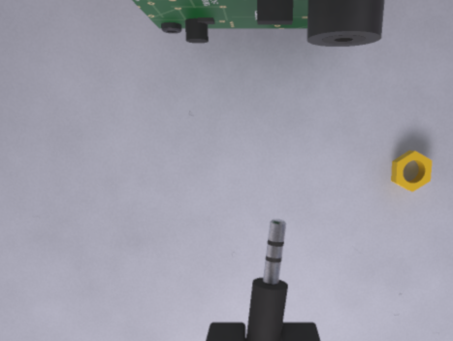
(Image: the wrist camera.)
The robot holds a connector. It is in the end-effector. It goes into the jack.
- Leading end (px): (278, 220)
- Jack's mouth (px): (343, 39)
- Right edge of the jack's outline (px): (353, 39)
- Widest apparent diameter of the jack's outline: 19 px
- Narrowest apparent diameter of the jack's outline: 4 px
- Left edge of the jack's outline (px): (334, 39)
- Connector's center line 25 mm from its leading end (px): (264, 328)

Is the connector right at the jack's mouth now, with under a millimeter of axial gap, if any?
No
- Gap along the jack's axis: 34.6 mm
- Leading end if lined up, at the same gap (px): (333, 212)
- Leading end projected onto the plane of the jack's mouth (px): (281, 29)

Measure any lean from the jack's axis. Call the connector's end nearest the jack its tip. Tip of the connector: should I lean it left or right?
Left.

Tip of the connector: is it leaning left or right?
Right.

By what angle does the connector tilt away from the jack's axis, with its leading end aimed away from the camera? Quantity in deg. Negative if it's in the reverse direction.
1

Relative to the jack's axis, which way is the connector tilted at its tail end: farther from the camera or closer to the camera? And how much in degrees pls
Closer, 1°

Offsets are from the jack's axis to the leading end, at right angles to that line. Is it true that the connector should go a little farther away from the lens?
Yes
